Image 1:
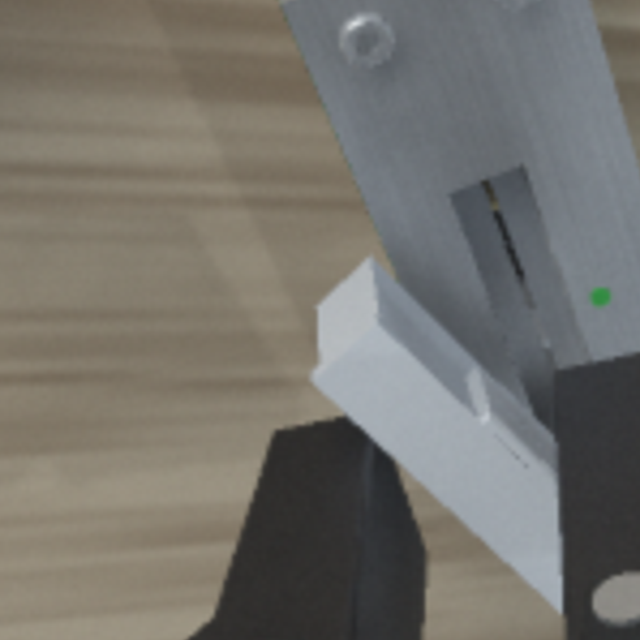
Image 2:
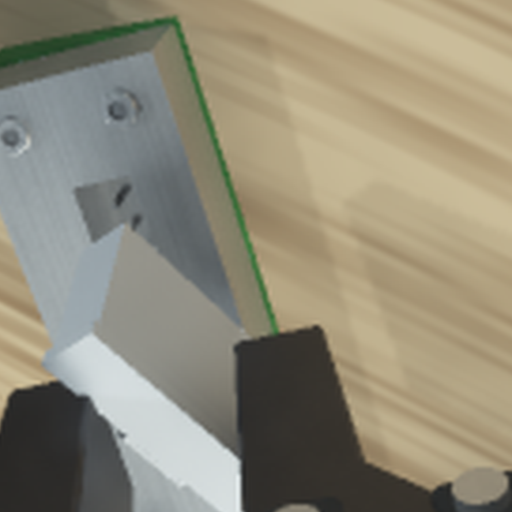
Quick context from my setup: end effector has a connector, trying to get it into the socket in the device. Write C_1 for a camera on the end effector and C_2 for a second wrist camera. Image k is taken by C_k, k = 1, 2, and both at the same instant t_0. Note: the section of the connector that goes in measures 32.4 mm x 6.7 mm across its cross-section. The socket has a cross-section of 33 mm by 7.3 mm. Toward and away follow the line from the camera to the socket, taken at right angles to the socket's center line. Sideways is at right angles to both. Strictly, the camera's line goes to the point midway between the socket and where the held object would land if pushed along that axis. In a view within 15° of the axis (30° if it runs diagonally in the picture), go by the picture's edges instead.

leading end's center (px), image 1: (465, 398)
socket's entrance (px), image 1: (537, 319)
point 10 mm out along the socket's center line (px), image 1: (561, 377)
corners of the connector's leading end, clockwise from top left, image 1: (316, 305), (370, 255), (604, 485), (552, 529)
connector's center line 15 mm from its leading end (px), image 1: (482, 466)
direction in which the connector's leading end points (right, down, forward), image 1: [-0.12, -0.42, 0.90]
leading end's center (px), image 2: (202, 324)
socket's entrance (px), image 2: (145, 304)
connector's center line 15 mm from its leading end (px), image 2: (186, 418)
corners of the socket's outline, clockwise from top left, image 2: (72, 188), (129, 175), (213, 413), (159, 421)
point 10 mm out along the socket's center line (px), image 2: (124, 345)
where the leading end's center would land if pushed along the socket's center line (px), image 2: (215, 292)
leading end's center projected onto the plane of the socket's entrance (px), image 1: (450, 351)
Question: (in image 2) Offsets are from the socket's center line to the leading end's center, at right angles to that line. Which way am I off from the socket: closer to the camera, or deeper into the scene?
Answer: Closer to the camera.
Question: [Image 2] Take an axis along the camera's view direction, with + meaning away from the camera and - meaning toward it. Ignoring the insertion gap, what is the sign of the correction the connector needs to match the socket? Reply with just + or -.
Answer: +
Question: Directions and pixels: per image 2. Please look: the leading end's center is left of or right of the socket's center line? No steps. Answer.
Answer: right
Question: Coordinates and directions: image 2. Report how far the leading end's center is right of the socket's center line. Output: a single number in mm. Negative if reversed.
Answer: 7
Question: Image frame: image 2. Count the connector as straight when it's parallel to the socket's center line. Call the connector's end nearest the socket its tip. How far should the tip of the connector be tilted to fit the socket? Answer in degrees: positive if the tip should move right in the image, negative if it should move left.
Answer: +8.9°
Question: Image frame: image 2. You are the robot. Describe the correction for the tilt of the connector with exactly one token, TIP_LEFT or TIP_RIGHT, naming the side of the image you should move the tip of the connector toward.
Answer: TIP_RIGHT
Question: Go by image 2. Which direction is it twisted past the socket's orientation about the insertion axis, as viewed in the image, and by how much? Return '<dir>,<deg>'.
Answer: counterclockwise,22.5
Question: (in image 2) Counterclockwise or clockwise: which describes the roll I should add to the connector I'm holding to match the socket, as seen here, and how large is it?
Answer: Clockwise, 22.5°.
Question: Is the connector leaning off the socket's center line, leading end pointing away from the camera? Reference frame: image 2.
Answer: no
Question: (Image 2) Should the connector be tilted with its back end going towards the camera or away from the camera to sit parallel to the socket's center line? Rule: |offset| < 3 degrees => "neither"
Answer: towards
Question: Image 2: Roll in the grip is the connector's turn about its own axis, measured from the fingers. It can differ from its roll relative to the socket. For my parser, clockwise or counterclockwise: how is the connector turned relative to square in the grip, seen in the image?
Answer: counterclockwise
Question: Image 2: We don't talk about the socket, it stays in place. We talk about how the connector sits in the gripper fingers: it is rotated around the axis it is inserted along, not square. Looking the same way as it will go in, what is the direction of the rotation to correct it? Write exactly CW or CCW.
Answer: CW
